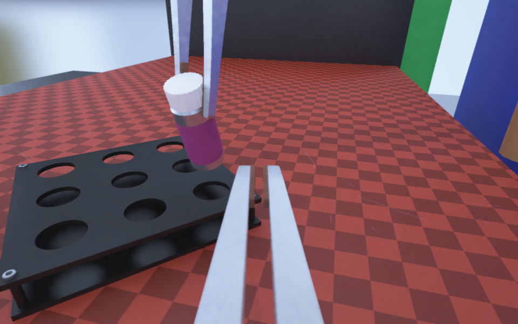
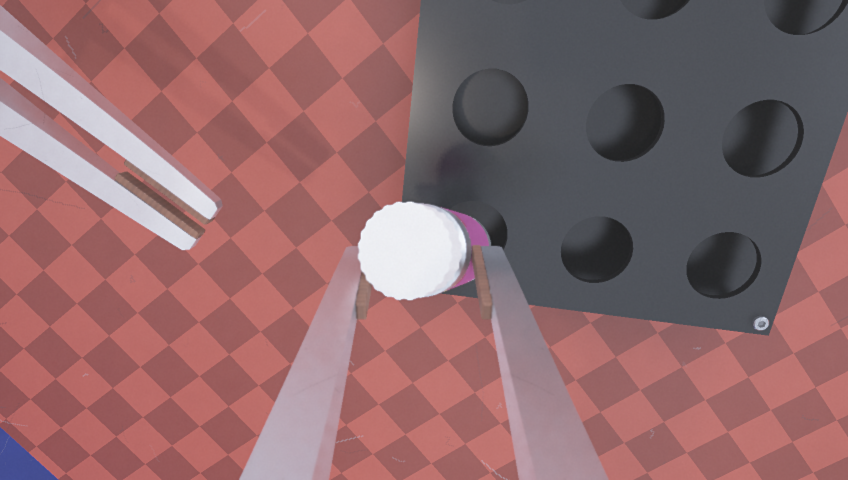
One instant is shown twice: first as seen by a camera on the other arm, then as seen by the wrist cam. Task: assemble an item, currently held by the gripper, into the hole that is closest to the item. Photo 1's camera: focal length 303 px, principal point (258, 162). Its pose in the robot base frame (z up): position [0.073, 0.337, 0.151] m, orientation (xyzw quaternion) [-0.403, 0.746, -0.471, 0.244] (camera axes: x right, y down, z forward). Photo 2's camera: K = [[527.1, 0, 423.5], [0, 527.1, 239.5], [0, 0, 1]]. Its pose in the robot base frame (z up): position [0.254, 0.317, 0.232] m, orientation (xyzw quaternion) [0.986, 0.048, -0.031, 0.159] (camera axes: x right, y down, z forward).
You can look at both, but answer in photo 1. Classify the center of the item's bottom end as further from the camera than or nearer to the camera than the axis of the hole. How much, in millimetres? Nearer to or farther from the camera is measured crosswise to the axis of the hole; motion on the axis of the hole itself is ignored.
7 mm nearer
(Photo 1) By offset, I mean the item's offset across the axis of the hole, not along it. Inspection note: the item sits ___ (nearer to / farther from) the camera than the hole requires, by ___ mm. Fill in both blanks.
Nearer to, 7 mm
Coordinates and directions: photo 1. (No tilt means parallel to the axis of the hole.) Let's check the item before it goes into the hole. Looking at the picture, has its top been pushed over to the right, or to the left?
Left
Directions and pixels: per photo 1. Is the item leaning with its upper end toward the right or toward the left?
Its upper end is leaning toward the left.
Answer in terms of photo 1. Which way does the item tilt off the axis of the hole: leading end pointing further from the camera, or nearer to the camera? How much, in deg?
19 deg further
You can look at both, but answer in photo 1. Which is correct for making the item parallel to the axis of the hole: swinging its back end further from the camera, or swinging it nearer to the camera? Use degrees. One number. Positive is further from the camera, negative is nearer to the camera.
19
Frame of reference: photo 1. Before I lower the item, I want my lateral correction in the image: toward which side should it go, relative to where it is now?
The right.
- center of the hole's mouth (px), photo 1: (211, 190)
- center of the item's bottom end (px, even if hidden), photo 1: (208, 160)
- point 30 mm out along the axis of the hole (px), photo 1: (209, 155)
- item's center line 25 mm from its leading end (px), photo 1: (200, 134)
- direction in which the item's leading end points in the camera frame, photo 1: [0.11, 0.69, 0.71]
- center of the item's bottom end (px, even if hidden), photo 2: (457, 248)
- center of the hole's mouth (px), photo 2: (472, 234)
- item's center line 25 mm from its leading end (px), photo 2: (441, 249)
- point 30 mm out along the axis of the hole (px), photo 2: (473, 260)
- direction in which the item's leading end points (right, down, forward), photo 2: [0.26, 0.01, 0.97]
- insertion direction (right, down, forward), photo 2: [0.08, -0.31, 0.95]
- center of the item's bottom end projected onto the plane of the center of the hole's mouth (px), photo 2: (458, 225)
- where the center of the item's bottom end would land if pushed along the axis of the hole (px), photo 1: (210, 194)
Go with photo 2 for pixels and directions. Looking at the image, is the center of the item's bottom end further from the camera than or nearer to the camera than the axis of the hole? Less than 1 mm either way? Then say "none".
nearer
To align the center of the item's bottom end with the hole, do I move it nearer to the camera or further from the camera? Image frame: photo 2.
further
